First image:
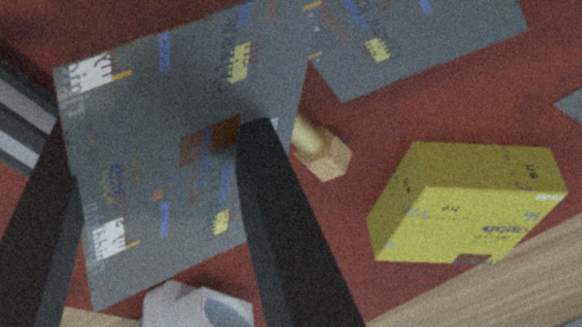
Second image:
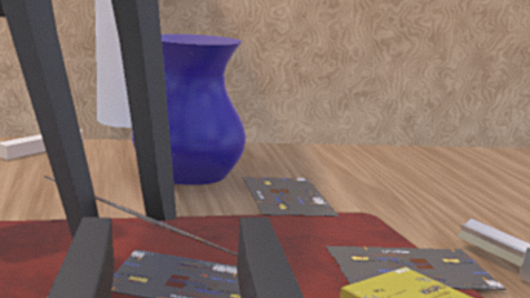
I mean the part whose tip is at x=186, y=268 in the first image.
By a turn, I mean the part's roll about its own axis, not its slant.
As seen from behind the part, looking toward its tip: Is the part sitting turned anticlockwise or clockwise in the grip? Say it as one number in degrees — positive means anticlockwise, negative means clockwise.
28

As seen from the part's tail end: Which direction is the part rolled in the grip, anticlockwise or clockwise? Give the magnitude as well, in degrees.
28 degrees anticlockwise
